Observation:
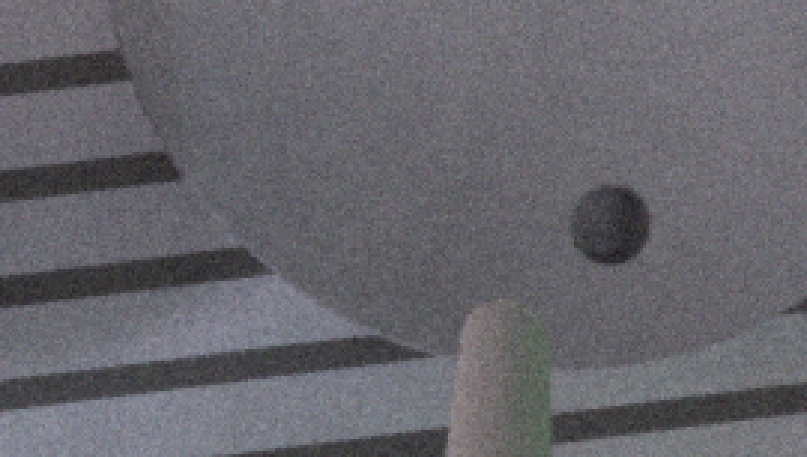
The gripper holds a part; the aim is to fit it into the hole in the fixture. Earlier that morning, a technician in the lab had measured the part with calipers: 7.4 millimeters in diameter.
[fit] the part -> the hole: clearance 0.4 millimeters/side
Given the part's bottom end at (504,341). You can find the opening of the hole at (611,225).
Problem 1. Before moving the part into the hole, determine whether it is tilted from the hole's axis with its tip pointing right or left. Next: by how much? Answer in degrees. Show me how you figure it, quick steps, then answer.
Tip at (504,341)
30 mm back along its center line: (500,438)
If it were straight, that would be at (530,396)
The difference has a component of 29.8 px left
At about 13.94 px/mm, that's 29.8 / 13.94 = 2.1 mm
Its back end leans asin(2.1 / 30) = 4° that way, so its tip points right
So: right, 4°

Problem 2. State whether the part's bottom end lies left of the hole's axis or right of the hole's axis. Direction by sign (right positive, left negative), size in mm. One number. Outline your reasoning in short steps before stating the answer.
Tip at (504,341), hole at (611,225)
Gap along the axis ≈ 46.7 mm
Pushed straight in, it lands at (477,282)
Its miss has a component of 133.7 px left
Scale that way ≈ 9.63 px/mm
Offset = 133.7 / 9.63 = 13.9 mm
So: -13.9

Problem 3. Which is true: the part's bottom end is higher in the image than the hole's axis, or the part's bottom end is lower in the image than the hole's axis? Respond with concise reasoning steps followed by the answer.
Tip at (504,341), hole at (611,225)
Gap along the axis ≈ 46.7 mm
Pushed straight in, it lands at (477,282)
Its miss has a component of 55.7 px down in the image
Scale that way ≈ 9.63 px/mm
Offset = 55.7 / 9.63 = 5.8 mm
So: lower

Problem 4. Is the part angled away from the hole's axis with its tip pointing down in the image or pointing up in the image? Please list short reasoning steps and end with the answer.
Tip at (504,341)
30 mm back along its center line: (500,438)
If it were straight, that would be at (530,396)
The difference has a component of 42.5 px down in the image
At about 13.77 px/mm, that's 42.5 / 13.77 = 3.1 mm
Its back end leans asin(3.1 / 30) = 6° that way, so its tip points up in the image
So: up
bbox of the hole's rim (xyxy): [572, 186, 651, 265]
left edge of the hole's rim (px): (572,226)
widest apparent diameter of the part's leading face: 87 px
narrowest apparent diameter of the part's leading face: 84 px
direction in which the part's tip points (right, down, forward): [0.03, -0.27, 0.96]
